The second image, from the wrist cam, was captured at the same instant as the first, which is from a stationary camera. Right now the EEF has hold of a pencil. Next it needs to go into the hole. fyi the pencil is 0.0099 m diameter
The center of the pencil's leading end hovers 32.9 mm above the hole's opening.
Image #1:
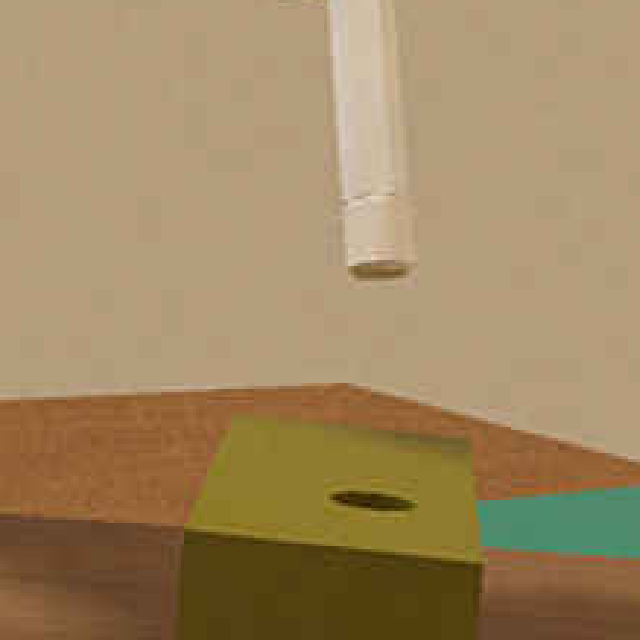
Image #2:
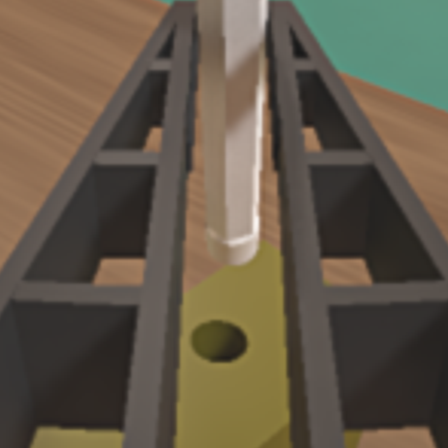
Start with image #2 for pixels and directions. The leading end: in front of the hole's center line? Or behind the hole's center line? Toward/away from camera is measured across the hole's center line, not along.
in front
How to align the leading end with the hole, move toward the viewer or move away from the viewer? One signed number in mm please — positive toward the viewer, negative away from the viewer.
-3.1
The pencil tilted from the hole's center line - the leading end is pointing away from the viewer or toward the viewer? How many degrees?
away, 20 degrees
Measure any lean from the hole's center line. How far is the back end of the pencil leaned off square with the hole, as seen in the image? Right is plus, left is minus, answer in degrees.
-3°
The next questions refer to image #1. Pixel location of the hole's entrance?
(373, 501)
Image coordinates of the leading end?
(381, 274)
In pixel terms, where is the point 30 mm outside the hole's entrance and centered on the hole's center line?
(392, 296)
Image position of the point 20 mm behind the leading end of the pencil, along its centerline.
(371, 142)
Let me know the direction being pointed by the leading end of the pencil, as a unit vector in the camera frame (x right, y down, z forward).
[0.05, 0.94, -0.33]
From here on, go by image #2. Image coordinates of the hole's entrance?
(219, 341)
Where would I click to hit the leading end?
(232, 245)
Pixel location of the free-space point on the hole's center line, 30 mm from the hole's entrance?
(232, 244)
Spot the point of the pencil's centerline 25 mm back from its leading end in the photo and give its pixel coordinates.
(232, 181)
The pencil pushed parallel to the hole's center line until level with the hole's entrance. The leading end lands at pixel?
(217, 351)
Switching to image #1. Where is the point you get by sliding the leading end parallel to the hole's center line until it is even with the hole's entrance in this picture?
(360, 496)
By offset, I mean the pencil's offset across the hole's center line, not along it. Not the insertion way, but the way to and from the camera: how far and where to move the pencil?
2.4 mm closer to the camera
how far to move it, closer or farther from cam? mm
closer, 2.4 mm
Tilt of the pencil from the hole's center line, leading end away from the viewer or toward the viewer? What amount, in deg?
toward, 18 degrees
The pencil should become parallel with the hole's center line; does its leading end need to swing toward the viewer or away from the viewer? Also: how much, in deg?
away, 18 degrees
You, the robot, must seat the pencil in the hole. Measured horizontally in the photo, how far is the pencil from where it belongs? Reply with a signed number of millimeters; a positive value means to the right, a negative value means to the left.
-1.9 mm
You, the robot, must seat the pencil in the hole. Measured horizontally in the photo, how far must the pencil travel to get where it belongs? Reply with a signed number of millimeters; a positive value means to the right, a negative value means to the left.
+1.9 mm
